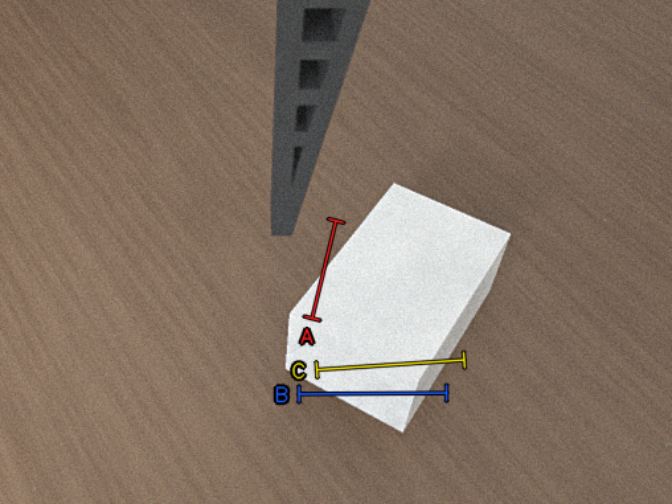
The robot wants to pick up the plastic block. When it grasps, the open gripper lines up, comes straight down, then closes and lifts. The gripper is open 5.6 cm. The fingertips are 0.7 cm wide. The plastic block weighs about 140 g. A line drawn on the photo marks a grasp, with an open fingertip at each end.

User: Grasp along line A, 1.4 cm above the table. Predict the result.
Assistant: A finger hits the plastic block on the way in.
